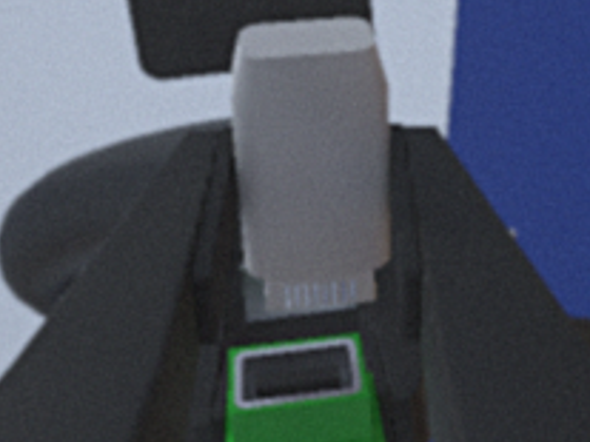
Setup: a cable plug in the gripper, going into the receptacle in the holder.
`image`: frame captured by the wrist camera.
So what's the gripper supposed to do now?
Tilt the cable plug's rear end 3° left, pivoting on its tip. Shift the cable plug 4.2 mm left and 5.9 mm to the near side. Then slide it straight in.

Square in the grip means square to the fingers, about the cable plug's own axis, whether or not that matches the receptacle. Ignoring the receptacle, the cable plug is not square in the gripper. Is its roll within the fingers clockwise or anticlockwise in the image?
Anticlockwise
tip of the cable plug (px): [318, 288]
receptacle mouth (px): [296, 372]
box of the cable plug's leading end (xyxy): [264, 265, 374, 312]
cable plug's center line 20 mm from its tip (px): [312, 163]
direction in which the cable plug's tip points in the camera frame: [0.03, 0.90, 0.43]
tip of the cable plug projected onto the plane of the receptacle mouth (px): [323, 334]
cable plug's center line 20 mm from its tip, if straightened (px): [304, 163]
